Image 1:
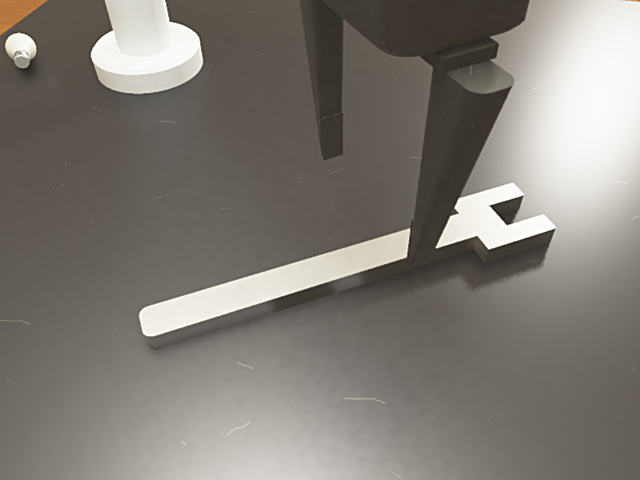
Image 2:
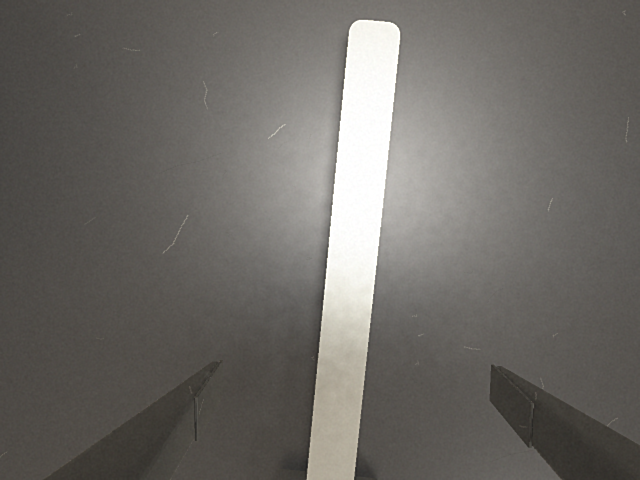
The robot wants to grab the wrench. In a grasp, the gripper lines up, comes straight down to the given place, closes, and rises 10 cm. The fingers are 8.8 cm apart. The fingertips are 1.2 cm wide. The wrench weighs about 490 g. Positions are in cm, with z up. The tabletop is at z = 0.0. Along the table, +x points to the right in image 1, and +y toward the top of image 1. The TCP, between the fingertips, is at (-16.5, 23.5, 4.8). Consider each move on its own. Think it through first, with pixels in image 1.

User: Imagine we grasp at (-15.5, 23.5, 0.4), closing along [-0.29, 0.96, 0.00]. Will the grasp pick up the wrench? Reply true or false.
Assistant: Open fingertips: (360, 209) and (417, 317)
Their height above the table: 0.4 cm
Way in: clear.
The fingers overlap it by 0.8 cm from their tips.
Width at the pads: 2.0 cm
Once gripped, the pads press on it head-on.
Weight: about 490 g
Center of mass: (371, 260), 0.9 cm horizontally from the middle of where it's gripped
The pads can hold that.
Answer: true

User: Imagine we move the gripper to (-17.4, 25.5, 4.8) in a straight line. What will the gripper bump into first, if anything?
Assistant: Path of the gripper's tip: (371, 203) to (353, 179)
Height above the table: 4.8 cm to 4.8 cm
Nothing is in the way.
Answer: Nothing

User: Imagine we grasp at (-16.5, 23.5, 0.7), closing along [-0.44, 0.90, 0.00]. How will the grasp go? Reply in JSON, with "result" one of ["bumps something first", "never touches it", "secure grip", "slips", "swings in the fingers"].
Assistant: Open fingertips: (333, 210) and (409, 311)
Their height above the table: 0.7 cm
Way in: clear.
The fingers overlap it by 0.5 cm from their tips.
Width at the pads: 2.0 cm
Once gripped, the pads press on it head-on.
Weight: about 490 g
Center of mass: (371, 260), 0.1 cm horizontally from the middle of where it's gripped
The pads can hold that.
Answer: {"result": "secure grip"}
